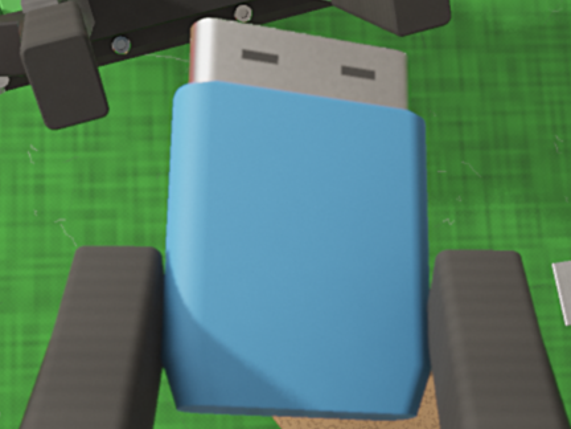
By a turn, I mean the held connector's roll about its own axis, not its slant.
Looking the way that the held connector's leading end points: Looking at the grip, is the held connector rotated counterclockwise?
no

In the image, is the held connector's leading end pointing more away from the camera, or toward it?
away
